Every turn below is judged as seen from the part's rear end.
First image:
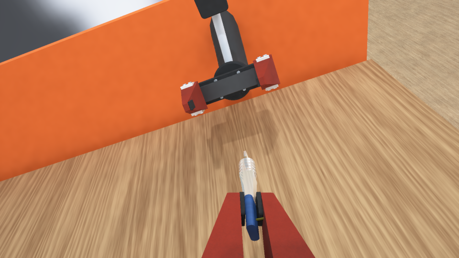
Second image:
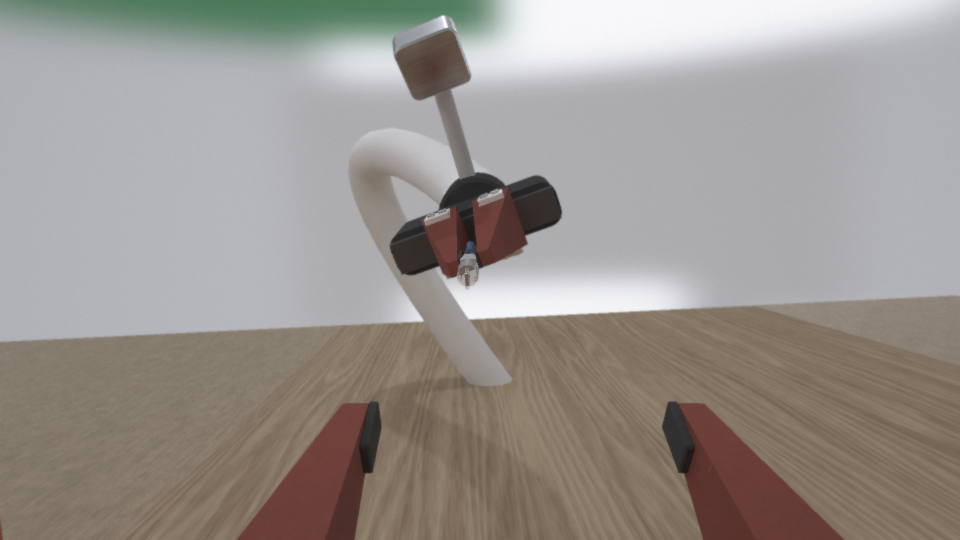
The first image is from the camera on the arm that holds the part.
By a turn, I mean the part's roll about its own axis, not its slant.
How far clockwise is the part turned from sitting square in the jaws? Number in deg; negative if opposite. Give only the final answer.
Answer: -17
